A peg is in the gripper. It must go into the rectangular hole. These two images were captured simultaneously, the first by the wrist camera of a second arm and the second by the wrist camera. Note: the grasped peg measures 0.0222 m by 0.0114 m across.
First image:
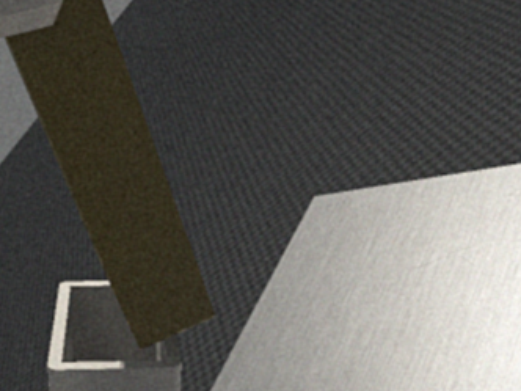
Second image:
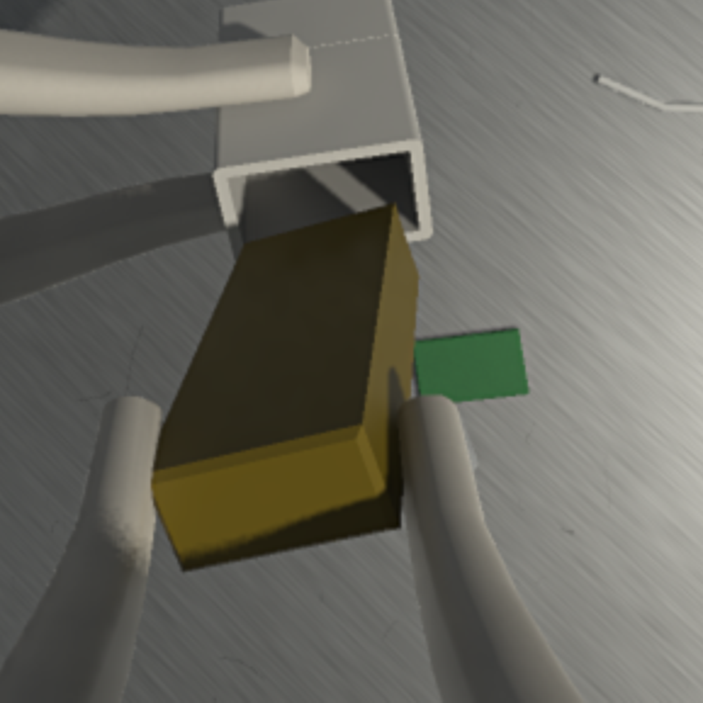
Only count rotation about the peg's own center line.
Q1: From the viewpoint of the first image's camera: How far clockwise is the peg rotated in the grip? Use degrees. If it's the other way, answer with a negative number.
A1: -19
